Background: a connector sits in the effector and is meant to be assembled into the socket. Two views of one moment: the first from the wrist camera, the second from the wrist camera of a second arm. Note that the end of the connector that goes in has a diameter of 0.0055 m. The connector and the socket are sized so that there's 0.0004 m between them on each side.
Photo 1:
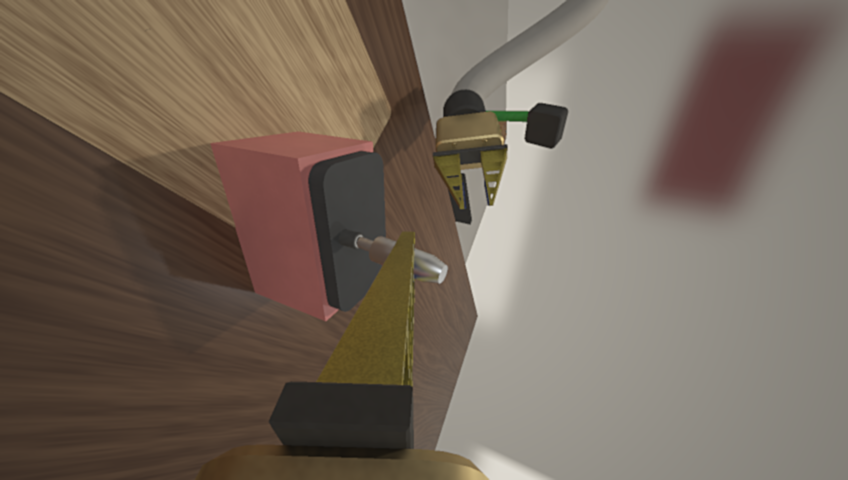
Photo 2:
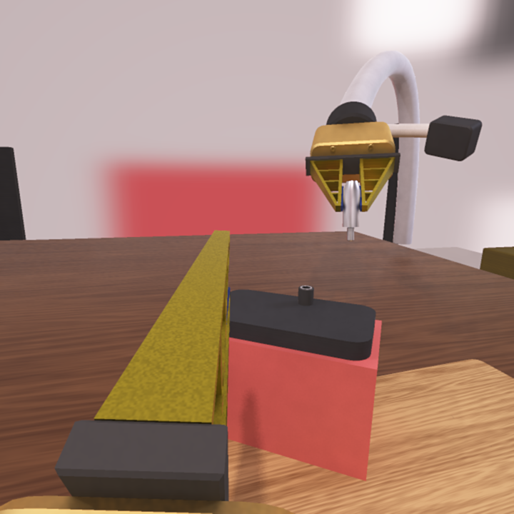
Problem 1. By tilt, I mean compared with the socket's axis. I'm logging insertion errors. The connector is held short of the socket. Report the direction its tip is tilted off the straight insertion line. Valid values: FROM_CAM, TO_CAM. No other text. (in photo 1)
FROM_CAM

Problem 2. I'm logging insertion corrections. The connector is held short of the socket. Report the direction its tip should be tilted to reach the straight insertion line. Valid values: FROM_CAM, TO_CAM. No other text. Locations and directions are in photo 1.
TO_CAM

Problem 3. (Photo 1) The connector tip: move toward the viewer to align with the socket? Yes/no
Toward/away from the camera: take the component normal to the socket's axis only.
no

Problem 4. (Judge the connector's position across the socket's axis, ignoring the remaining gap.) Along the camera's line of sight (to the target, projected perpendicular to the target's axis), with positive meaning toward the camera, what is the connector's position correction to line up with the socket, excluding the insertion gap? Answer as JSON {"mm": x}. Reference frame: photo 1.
{"mm": -44.9}

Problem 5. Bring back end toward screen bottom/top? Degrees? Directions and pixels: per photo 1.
Toward screen top, 5°

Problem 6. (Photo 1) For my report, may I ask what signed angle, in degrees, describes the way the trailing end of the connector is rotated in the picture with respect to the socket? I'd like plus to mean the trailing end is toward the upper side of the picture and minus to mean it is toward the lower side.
-5°
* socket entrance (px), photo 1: (359, 241)
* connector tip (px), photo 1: (359, 241)
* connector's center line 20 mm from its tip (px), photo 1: (393, 255)
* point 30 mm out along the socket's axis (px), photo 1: (398, 252)
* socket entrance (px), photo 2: (306, 287)
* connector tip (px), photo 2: (350, 240)
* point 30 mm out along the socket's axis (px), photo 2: (308, 247)
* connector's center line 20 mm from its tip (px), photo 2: (351, 215)
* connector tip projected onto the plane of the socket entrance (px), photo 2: (347, 278)
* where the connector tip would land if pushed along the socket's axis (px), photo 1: (310, 228)

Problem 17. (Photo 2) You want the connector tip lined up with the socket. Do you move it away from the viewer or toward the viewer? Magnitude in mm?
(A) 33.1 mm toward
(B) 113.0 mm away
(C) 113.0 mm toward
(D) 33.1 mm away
A

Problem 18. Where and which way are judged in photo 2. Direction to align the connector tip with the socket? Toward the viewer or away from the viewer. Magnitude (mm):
33.1 mm toward

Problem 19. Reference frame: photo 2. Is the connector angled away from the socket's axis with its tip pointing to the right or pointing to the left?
right

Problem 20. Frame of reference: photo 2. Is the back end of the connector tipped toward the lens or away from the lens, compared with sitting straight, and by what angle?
Away from the lens, 5°

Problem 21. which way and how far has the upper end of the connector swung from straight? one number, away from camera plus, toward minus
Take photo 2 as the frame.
+5°
